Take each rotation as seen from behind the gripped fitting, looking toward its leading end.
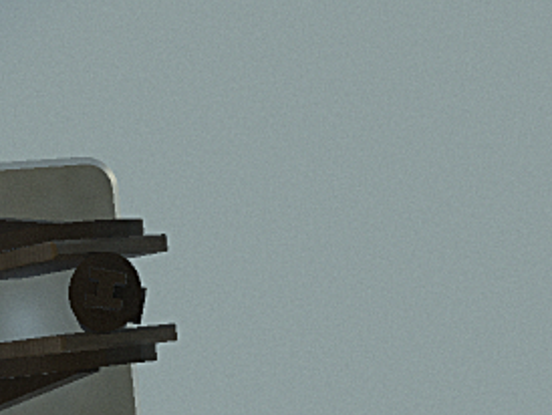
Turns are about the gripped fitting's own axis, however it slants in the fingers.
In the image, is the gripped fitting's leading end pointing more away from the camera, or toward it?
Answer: Toward
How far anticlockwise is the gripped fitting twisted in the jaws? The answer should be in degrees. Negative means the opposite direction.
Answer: 16
